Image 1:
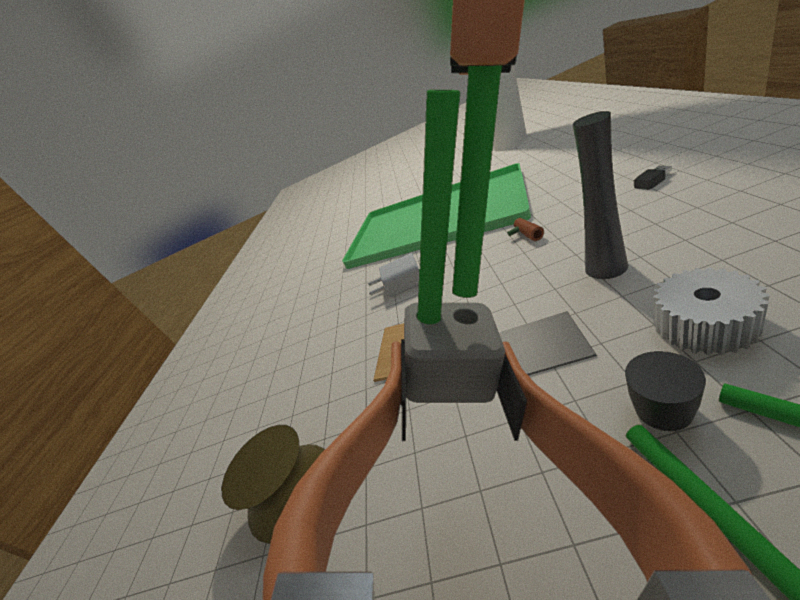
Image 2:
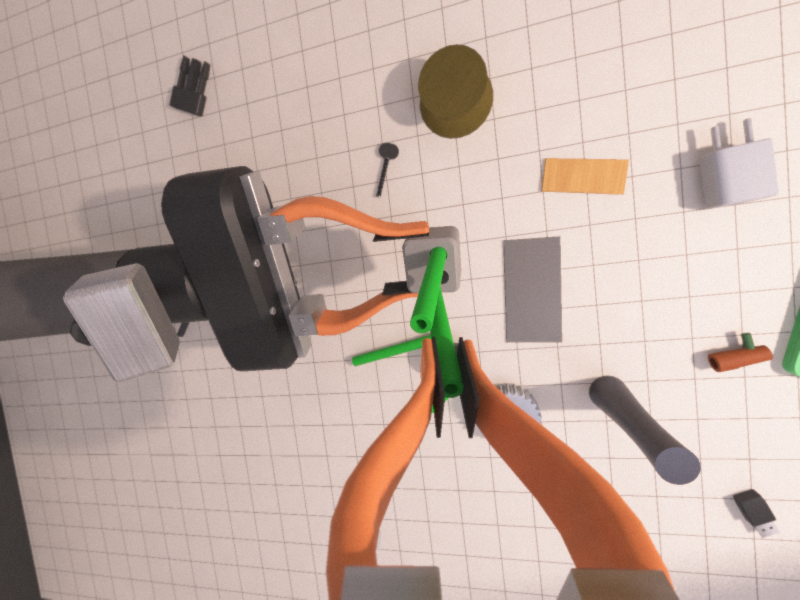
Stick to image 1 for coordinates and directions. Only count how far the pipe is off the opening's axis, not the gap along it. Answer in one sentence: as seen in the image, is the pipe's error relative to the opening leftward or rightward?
Its error is leftward.
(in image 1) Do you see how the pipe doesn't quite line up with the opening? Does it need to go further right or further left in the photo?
It needs to go further right.
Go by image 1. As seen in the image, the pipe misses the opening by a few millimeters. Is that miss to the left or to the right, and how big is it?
To the left, 2 mm
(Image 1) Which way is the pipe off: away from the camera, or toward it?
toward
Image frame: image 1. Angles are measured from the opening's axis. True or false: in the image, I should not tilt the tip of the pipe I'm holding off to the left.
False
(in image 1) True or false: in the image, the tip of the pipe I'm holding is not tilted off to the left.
True
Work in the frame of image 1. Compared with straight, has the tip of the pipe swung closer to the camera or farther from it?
closer
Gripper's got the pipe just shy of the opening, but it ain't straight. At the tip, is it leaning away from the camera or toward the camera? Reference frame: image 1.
Toward
